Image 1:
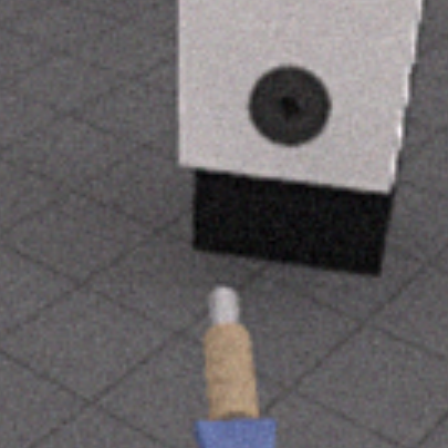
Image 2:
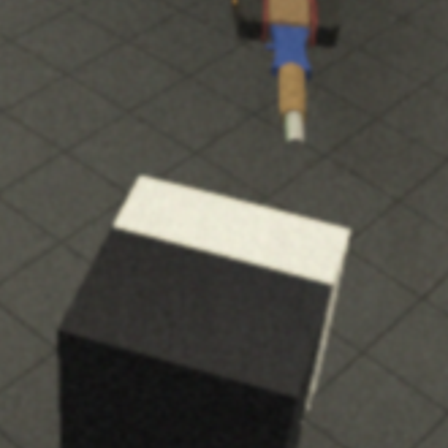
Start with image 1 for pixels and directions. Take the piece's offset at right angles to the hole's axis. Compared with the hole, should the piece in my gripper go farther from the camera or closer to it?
It should go closer to the camera.
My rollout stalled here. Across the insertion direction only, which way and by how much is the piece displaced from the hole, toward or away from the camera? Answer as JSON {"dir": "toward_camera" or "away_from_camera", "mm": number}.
{"dir": "away_from_camera", "mm": 2.0}
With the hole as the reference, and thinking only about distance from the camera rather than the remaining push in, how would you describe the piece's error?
Further from the camera than the target
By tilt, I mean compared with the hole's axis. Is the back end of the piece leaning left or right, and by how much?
Right, 15°
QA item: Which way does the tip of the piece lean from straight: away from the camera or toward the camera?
The tip leans 5° away from the camera.
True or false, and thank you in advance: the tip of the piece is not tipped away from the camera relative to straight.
False
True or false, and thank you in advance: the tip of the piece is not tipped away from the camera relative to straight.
False
